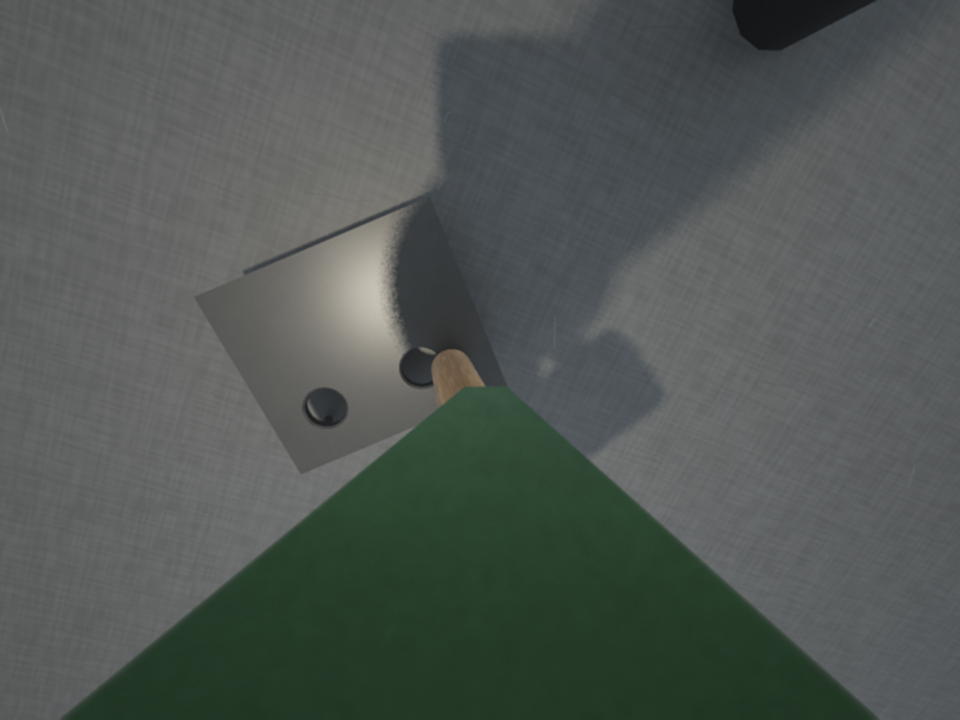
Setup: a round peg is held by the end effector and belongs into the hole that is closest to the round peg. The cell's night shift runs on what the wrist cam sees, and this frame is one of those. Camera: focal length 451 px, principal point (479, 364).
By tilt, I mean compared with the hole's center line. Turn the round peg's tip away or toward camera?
toward
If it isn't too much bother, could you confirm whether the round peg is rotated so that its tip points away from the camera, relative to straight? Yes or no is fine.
Yes
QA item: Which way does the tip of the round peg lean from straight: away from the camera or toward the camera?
The tip leans 3° away from the camera.
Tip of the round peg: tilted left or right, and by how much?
Left by 3°
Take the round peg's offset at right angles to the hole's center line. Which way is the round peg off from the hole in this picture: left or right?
right
